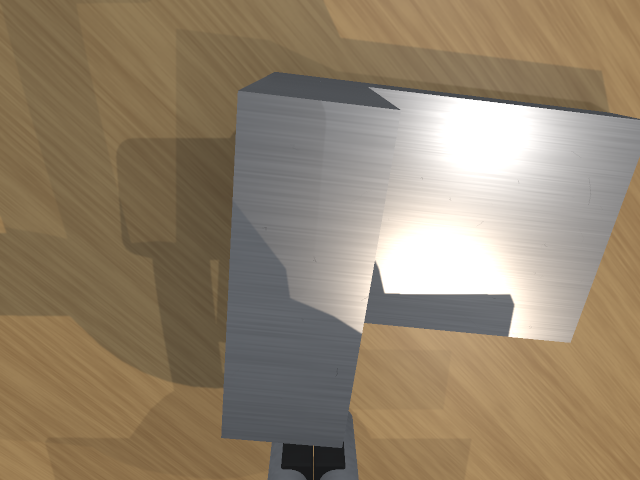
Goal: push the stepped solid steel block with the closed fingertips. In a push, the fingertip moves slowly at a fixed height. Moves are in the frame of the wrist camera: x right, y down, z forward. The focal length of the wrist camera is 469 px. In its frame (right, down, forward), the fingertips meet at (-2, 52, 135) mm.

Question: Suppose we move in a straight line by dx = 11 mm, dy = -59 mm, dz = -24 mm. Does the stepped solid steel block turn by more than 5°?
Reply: Yes.

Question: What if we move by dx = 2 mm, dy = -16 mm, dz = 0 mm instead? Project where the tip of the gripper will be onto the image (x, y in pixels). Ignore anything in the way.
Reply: (322, 362)

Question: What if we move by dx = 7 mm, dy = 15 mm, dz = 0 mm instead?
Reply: (336, 471)
